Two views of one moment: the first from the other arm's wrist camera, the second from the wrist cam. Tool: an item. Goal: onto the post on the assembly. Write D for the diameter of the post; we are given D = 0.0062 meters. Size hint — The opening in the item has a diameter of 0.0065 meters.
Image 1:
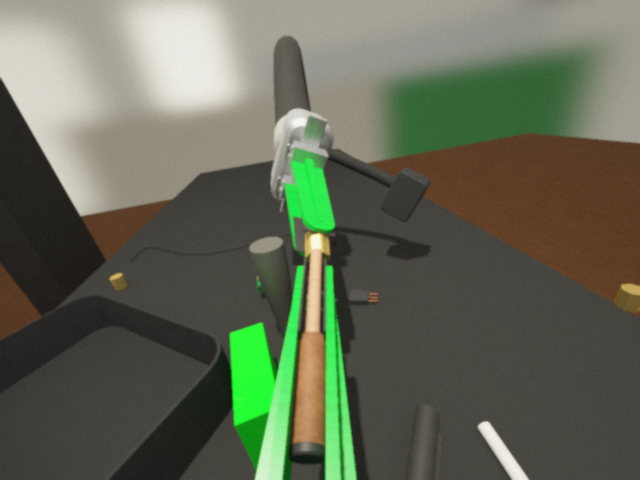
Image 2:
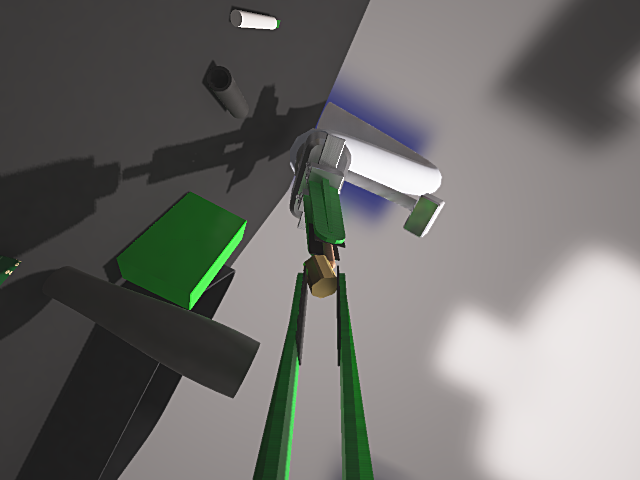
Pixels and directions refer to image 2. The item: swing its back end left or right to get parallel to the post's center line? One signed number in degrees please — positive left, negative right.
14
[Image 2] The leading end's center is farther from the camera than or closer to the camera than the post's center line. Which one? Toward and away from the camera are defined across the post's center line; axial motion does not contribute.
Closer
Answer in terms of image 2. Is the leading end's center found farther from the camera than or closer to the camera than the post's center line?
Closer
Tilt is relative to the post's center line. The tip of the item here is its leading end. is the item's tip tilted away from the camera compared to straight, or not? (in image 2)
no
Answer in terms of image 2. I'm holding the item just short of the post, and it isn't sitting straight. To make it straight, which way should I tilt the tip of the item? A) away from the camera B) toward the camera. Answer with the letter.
A
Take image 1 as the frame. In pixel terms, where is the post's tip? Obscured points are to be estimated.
(316, 250)
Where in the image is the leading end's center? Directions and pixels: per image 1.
(317, 258)
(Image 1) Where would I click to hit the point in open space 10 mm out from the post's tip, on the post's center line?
(316, 239)
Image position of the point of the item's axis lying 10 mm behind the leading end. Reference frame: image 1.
(317, 244)
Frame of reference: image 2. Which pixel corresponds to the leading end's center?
(315, 264)
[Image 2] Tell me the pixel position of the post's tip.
(330, 266)
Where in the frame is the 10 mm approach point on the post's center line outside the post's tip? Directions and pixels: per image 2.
(331, 277)
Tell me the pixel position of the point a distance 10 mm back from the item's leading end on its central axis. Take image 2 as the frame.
(321, 277)
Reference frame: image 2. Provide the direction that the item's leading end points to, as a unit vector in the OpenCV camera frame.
[-0.29, -0.60, 0.74]
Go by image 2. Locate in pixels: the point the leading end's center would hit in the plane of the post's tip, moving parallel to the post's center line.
(315, 261)
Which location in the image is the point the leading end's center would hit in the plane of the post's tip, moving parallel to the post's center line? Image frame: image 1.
(317, 261)
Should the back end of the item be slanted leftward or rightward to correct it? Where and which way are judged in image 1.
It should be slanted rightward.
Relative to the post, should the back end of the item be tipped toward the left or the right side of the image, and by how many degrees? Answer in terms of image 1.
Toward the right side, 5 degrees
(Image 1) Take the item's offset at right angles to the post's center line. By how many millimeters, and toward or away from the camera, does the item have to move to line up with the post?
9 mm toward the camera.
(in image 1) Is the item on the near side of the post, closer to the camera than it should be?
No
